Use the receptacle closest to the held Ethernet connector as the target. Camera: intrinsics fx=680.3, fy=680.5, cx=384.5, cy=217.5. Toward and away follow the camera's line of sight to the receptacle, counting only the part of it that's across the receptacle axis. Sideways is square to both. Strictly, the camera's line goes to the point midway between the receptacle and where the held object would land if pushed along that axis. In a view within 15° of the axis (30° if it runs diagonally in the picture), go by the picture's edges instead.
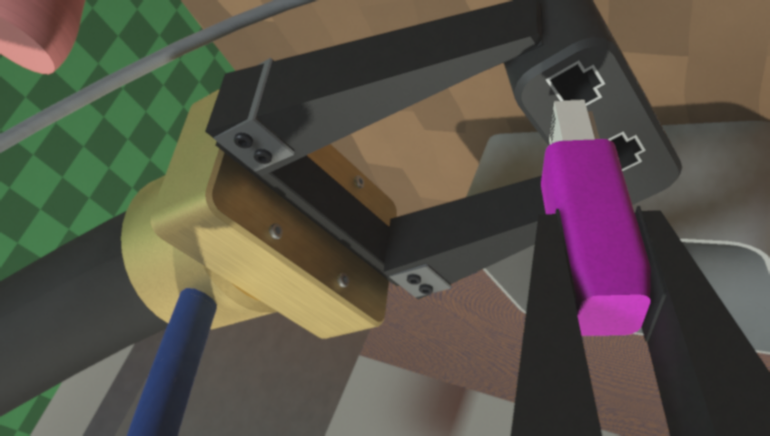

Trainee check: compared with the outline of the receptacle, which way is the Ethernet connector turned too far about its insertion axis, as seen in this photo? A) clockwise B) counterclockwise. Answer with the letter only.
A

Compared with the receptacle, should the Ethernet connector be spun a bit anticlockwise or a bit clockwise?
anticlockwise

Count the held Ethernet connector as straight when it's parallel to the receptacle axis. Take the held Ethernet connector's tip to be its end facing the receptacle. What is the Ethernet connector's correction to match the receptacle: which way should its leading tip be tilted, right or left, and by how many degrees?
Left, 5.1 degrees

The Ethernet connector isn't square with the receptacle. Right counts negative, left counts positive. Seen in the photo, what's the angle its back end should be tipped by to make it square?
-5.1°

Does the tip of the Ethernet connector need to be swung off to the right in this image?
No.

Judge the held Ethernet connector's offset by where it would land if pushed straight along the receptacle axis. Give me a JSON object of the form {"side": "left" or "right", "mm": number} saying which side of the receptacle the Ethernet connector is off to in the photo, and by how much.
{"side": "left", "mm": 4}
